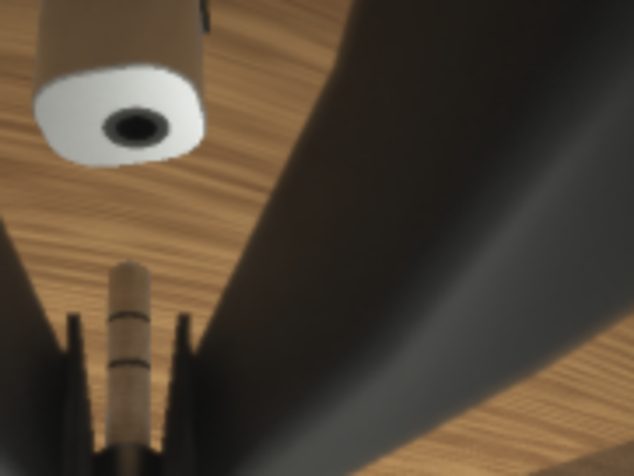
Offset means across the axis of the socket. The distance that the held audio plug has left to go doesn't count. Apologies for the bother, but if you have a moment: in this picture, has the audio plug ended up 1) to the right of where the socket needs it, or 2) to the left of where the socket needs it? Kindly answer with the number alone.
2
